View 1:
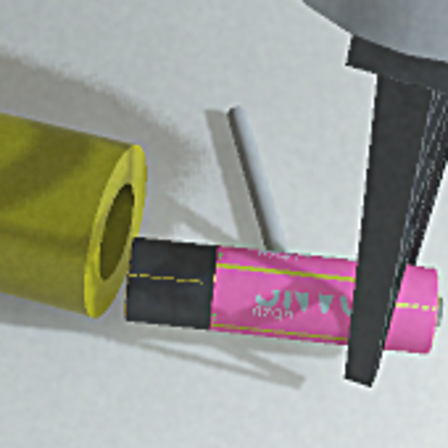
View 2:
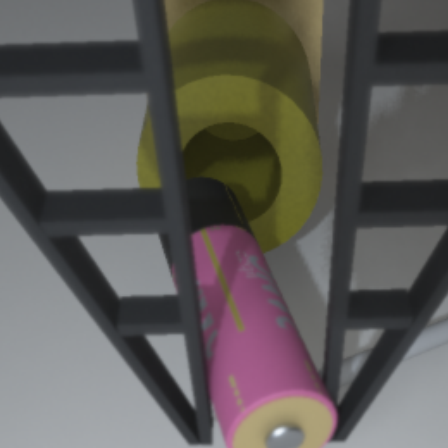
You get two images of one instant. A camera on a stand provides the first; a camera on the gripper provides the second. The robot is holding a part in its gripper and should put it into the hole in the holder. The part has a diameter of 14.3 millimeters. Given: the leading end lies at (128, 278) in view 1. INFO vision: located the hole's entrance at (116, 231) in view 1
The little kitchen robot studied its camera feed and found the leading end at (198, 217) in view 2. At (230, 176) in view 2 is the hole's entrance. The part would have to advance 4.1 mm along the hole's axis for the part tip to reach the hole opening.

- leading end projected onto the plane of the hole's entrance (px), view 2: (199, 204)
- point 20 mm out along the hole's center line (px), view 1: (230, 261)
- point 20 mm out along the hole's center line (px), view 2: (227, 244)
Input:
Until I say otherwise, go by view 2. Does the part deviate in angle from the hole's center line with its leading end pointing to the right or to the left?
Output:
left
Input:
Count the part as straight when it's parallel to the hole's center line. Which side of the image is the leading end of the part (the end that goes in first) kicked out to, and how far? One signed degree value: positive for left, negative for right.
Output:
14.7°
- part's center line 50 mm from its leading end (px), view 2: (283, 435)
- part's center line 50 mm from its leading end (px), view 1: (433, 311)
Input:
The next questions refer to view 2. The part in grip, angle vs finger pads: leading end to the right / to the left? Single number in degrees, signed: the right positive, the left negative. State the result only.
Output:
-14.6
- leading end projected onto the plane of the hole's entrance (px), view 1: (105, 272)
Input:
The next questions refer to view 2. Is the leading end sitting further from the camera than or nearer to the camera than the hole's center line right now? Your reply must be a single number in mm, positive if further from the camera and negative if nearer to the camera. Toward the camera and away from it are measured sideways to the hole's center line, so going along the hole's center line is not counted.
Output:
5
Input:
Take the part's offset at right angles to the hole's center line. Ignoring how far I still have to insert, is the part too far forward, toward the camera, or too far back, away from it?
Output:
It's too far back.
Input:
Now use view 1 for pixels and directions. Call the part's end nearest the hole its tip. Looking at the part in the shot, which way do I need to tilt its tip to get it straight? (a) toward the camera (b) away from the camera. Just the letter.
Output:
b
